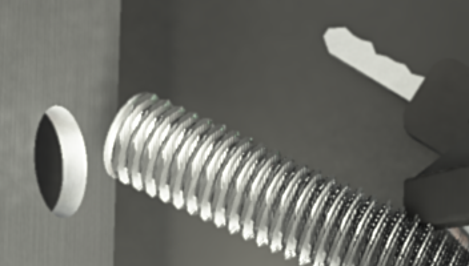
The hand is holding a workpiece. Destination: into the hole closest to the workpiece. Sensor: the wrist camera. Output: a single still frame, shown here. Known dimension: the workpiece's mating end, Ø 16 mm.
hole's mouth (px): (62, 162)
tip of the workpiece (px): (129, 134)
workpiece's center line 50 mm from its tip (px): (398, 257)
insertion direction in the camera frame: [-1.00, -0.01, 0.08]
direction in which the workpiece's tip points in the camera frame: [-0.90, -0.42, 0.09]
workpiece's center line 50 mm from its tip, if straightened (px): (426, 131)
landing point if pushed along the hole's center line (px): (89, 134)
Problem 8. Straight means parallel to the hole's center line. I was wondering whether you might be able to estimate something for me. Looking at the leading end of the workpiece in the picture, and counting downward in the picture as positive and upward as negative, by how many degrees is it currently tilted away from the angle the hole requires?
-24°
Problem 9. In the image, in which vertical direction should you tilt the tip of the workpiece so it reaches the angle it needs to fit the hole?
Down
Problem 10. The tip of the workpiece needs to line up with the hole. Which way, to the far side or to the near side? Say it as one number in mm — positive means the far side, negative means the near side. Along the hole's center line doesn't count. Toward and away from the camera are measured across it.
-10.7
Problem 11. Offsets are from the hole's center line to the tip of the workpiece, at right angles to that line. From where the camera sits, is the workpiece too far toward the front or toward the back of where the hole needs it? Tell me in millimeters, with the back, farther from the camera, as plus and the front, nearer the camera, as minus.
+10.7 mm
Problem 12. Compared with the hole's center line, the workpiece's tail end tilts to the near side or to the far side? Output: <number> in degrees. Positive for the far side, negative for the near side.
-5
